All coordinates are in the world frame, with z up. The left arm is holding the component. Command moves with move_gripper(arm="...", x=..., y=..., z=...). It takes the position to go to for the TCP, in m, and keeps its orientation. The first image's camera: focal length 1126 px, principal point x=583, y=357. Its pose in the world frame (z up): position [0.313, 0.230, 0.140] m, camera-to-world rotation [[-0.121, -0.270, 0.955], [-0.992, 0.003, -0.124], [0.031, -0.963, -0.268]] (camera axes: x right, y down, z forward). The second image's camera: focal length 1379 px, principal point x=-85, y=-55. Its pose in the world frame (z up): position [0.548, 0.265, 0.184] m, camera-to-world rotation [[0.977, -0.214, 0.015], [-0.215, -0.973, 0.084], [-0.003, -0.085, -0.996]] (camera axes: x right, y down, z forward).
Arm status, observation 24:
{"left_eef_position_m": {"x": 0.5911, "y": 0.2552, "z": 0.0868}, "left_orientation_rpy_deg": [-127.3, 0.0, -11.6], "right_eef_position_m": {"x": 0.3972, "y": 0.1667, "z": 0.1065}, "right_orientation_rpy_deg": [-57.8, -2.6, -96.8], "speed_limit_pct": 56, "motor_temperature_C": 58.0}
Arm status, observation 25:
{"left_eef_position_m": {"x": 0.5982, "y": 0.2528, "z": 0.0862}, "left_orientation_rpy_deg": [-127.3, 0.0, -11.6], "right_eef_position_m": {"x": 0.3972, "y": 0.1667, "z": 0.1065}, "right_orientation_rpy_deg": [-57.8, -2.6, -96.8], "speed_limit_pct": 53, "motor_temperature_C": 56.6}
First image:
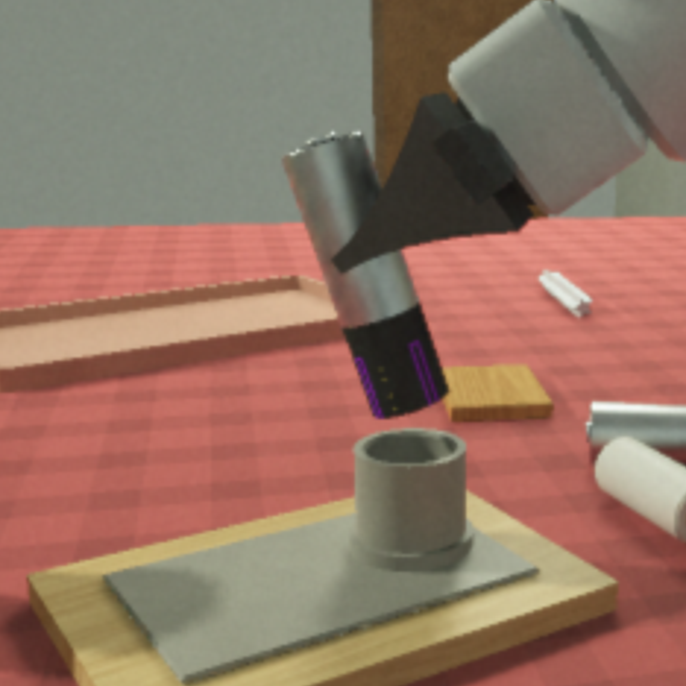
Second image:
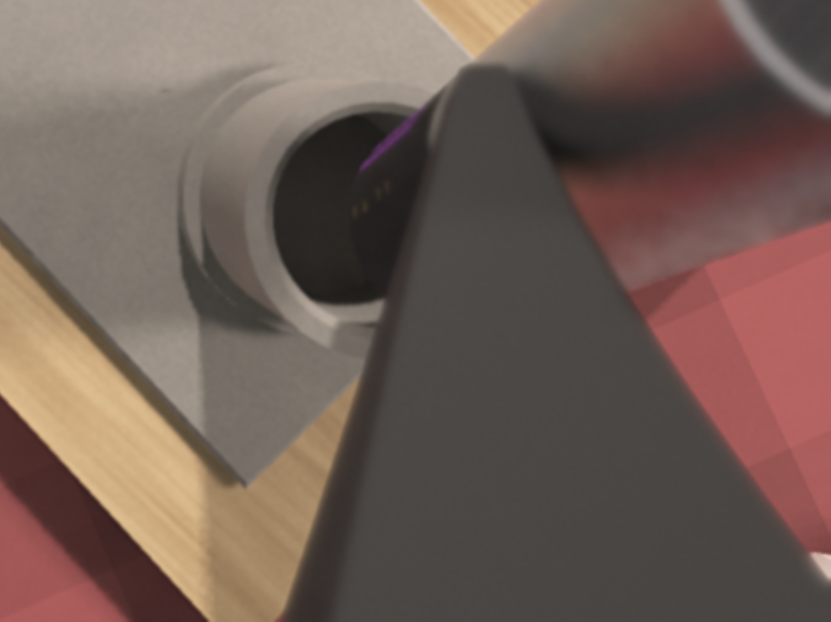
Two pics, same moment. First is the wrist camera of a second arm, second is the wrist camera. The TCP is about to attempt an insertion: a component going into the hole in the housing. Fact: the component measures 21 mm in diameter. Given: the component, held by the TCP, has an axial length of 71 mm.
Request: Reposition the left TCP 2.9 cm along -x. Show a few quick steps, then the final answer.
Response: Now at {"x": 0.5982, "y": 0.2528, "z": 0.0862}
Move by {"x": -0.0290, "y": 0.0000, "z": 0.0000}
x: 0.5982 - 0.0290 = 0.5692
y: 0.2528 + 0.0000 = 0.2528
z: 0.0862 + 0.0000 = 0.0862
Final answer: move_gripper(arm="left", x=0.5692, y=0.2528, z=0.0862)
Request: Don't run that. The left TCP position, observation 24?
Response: {"x": 0.5911, "y": 0.2552, "z": 0.0868}
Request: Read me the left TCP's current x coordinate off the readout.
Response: 0.5982 m
